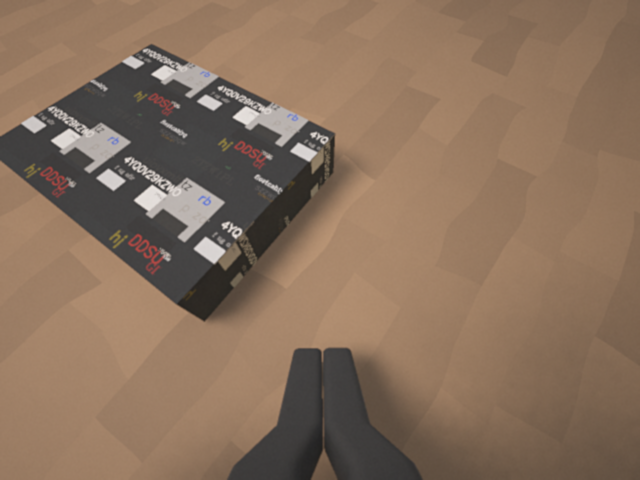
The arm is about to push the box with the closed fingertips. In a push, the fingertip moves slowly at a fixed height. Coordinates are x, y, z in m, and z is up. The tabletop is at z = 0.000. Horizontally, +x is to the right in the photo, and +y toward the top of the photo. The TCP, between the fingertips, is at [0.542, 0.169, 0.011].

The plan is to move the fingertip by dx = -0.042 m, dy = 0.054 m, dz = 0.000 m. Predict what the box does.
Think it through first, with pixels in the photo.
The push goes from [322, 363] to [216, 217].
In the photo, it goes mostly up.
The center of mass is at [173, 160].
The push's line passes through the center of mass.
Pushing up, through the center of mass, slides it with almost no turn.
Answer: It slides along with almost no turn.
